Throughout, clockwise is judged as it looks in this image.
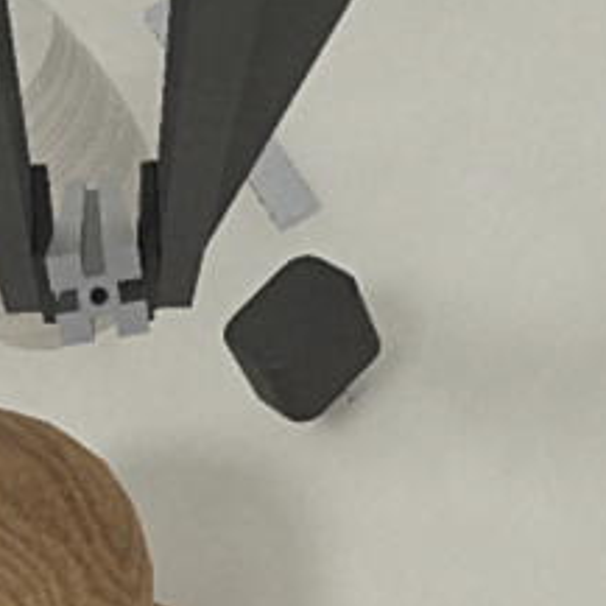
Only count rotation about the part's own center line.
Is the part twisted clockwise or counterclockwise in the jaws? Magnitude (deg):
8° counterclockwise
